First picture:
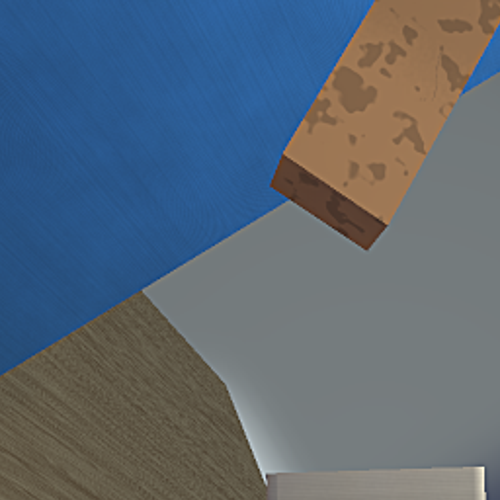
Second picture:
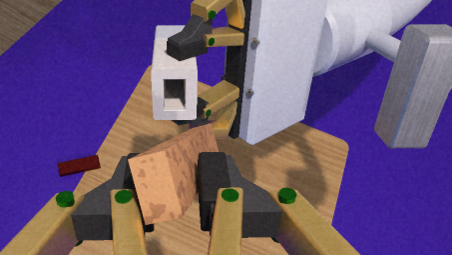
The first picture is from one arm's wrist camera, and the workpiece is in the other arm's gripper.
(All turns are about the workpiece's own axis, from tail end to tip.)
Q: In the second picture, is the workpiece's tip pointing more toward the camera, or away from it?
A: away
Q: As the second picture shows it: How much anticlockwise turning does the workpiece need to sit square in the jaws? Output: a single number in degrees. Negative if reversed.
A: -14
